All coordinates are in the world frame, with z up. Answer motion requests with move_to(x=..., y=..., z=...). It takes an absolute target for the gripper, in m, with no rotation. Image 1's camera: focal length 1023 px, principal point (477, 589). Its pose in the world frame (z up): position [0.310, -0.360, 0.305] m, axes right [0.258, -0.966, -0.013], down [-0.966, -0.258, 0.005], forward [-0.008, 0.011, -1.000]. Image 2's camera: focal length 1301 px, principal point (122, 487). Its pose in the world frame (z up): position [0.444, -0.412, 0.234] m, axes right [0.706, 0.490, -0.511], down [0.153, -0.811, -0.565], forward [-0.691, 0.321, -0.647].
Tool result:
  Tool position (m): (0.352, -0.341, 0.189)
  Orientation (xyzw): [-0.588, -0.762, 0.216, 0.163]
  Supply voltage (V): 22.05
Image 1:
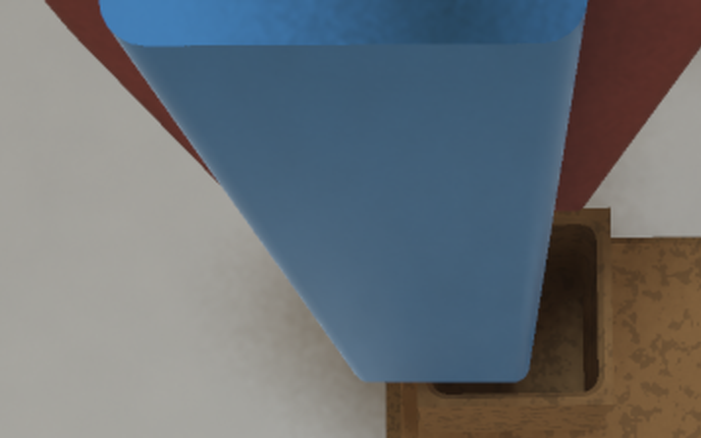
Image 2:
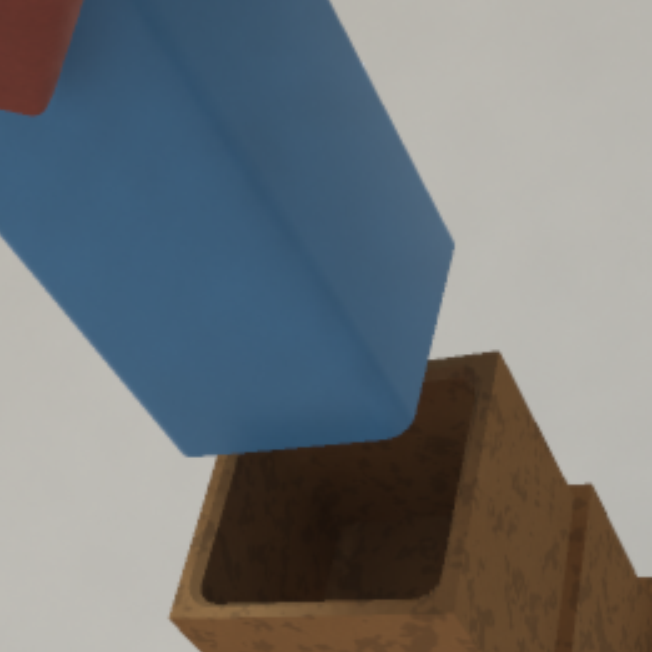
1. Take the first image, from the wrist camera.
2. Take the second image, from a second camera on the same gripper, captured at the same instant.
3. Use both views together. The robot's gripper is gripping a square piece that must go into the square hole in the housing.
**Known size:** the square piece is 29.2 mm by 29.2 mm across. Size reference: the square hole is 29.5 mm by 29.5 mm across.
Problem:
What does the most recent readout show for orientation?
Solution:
[-0.588, -0.762, 0.216, 0.163]

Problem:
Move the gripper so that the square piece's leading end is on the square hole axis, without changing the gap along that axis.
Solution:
move_to(x=0.356, y=-0.353, z=0.189)

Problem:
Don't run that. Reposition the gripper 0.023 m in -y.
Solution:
move_to(x=0.352, y=-0.364, z=0.189)
